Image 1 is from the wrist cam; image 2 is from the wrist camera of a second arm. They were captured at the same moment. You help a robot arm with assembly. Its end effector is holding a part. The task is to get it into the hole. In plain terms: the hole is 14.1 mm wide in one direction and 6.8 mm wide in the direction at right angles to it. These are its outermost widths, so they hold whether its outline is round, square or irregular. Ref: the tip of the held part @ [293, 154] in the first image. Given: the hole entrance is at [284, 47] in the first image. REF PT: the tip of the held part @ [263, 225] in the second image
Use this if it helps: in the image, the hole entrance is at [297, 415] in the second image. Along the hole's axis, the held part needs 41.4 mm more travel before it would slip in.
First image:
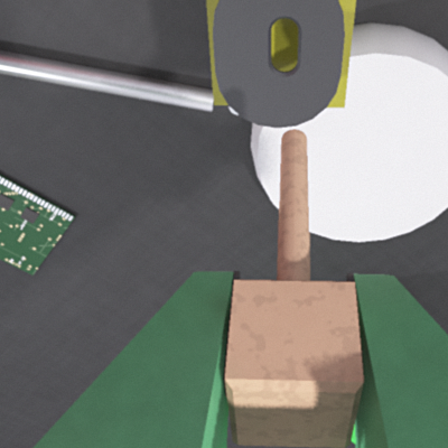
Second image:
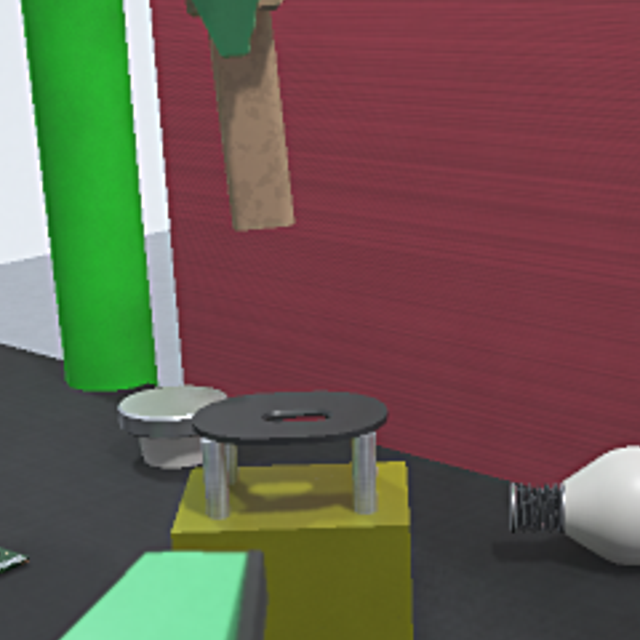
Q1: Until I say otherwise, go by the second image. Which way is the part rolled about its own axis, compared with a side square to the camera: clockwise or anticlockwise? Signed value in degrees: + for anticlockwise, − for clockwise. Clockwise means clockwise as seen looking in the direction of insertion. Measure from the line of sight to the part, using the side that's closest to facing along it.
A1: -5

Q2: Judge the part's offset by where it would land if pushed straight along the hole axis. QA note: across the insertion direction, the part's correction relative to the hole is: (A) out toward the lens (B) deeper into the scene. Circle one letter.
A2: B

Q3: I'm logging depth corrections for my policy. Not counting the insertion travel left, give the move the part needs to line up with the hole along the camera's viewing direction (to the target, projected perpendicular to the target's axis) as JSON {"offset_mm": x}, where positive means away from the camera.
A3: {"offset_mm": 3}

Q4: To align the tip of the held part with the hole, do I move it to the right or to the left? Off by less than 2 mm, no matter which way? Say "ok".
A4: right

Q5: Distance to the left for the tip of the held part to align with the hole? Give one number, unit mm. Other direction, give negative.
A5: -5
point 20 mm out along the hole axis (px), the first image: [282, 85]
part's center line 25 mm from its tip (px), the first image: [293, 240]
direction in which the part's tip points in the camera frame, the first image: [0.03, -0.74, 0.67]
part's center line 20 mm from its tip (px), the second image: [251, 124]
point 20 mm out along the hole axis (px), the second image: [292, 324]
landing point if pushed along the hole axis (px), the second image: [276, 420]
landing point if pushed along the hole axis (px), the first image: [295, 64]

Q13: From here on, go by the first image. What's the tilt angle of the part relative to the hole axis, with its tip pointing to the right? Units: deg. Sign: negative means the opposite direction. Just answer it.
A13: -1

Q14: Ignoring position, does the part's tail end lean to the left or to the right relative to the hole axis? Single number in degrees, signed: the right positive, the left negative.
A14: 1
